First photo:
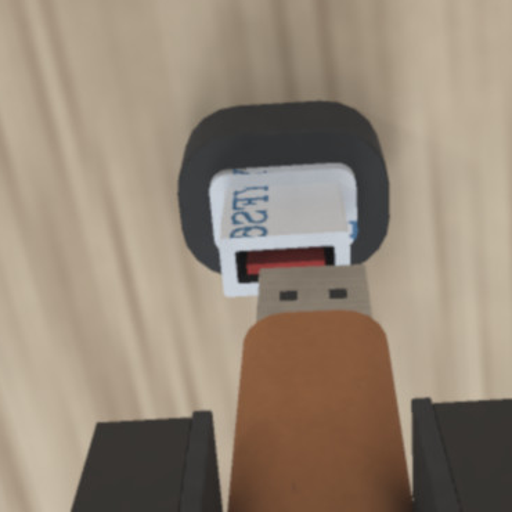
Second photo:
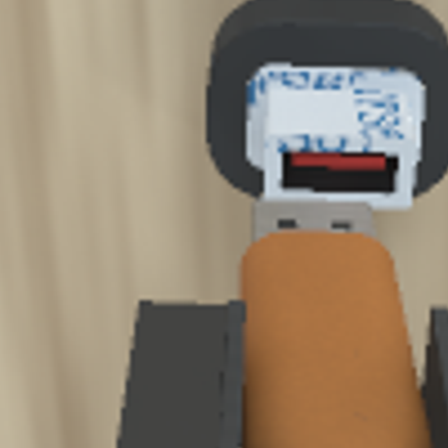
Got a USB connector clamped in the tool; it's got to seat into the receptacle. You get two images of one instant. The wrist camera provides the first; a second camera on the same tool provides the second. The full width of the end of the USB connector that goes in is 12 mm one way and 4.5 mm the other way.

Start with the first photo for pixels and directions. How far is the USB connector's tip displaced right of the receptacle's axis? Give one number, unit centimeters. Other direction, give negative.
0.32

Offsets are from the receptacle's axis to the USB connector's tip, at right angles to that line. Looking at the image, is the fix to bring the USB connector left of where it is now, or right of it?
The fix is to bring it left.

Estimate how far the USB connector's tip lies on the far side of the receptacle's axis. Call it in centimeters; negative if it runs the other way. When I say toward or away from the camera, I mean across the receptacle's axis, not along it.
-0.21

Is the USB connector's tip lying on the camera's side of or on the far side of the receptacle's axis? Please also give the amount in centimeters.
0.21 cm to the camera's side

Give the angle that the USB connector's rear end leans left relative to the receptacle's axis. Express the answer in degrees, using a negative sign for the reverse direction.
1.6
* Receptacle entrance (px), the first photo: (285, 264)
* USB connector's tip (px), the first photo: (313, 282)
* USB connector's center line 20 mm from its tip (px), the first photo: (317, 407)
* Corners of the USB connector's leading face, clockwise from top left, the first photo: (259, 267), (365, 262), (366, 296), (262, 301)
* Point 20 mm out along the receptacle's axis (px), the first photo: (288, 374)
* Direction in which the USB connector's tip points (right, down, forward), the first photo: [0.02, -0.37, 0.93]
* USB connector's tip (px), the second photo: (309, 218)
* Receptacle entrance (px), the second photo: (339, 172)
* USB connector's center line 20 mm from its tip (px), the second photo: (321, 319)
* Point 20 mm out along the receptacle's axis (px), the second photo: (348, 263)
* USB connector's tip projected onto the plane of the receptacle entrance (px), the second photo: (308, 188)
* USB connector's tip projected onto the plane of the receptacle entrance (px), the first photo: (310, 248)
